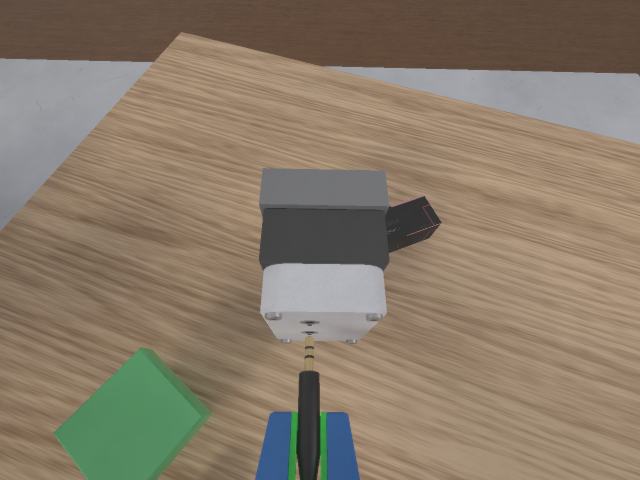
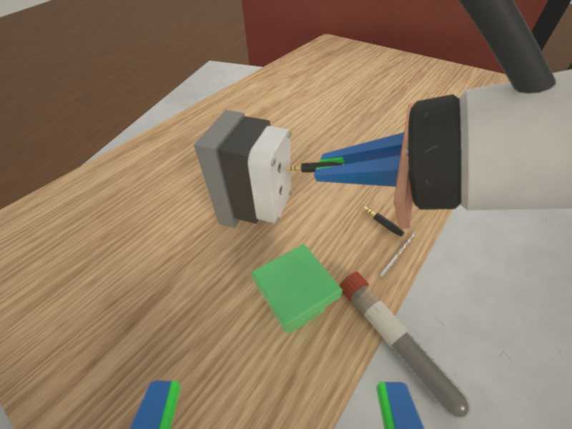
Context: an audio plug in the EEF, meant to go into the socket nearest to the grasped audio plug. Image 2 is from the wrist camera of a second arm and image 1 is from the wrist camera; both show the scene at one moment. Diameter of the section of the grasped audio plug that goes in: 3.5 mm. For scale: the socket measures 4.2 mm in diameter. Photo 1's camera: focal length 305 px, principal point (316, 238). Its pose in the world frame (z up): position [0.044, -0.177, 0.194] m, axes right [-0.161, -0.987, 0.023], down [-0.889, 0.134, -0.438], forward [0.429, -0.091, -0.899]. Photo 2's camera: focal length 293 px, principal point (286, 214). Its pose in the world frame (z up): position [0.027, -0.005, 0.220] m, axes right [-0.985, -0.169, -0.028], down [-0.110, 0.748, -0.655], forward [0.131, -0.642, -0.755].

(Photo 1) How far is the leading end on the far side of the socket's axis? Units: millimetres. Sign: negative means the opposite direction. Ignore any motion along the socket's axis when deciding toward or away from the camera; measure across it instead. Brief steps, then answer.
Photo 1: leading end at (309, 337), socket at (309, 322)
Photo 2: leading end at (286, 168), socket at (279, 167)
Let g be the gap along the axis, d the offset away from photo 1's camera, and s the offset to the right in photo 1
s ≈ 0.0 mm
In photo 1 it looks 5.6 mm out along the axis: 0.98 g + 0.18 d = 5.6
In photo 2 it looks 0.0 mm across the axis (down is positive): 0.74 d - 0.67 s = 0.0
Solving: g = 5.7 mm, d = 0.0 mm
Answer: 0.0

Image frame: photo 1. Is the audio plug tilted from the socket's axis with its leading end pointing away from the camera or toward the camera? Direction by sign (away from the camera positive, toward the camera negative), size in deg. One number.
17
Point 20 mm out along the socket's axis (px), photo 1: (308, 377)
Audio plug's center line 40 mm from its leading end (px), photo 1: (308, 462)
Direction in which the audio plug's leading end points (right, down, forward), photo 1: [-0.01, -0.74, 0.68]
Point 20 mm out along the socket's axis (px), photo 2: (303, 172)
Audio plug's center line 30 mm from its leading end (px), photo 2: (322, 167)
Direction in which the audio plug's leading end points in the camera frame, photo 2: [-0.90, -0.03, 0.44]
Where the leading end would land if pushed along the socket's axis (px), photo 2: (279, 167)
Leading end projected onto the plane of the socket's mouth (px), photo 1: (309, 322)
